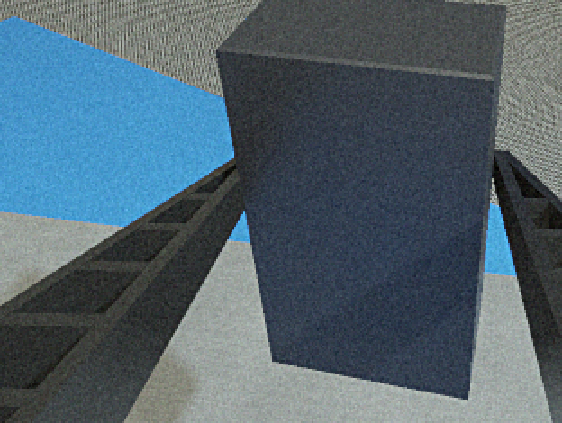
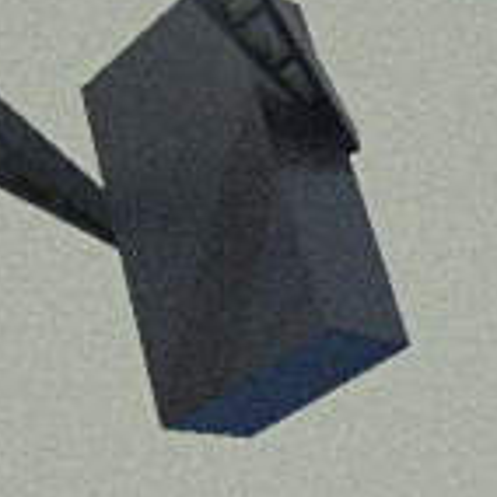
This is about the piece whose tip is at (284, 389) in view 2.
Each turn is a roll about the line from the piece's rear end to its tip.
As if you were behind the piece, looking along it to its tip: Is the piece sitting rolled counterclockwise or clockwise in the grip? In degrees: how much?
clockwise, 10.5°

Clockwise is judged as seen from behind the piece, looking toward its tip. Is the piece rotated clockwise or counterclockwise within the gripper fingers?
clockwise
